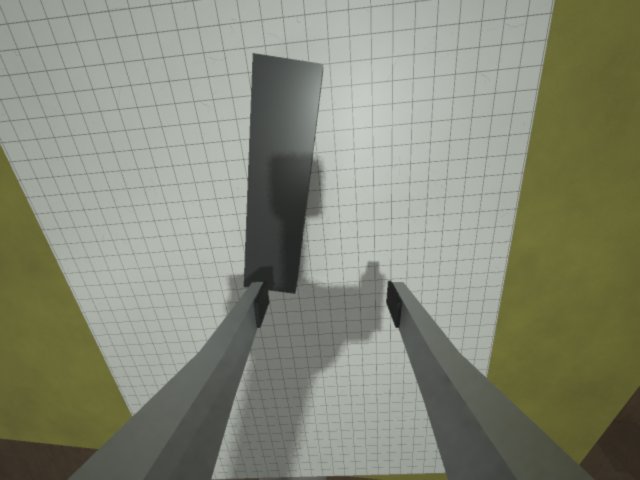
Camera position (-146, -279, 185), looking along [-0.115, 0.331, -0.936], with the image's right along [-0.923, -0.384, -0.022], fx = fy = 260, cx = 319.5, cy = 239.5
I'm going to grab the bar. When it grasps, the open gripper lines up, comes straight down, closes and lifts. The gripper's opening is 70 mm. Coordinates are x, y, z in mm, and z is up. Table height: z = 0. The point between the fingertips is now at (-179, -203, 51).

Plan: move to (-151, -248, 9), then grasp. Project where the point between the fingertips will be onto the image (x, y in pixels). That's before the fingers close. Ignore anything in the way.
(315, 190)

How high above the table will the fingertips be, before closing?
9 mm

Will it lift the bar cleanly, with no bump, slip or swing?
No

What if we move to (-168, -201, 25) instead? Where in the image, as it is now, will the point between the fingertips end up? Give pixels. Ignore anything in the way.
(311, 267)

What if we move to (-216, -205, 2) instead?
(370, 272)

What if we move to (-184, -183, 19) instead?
(322, 292)
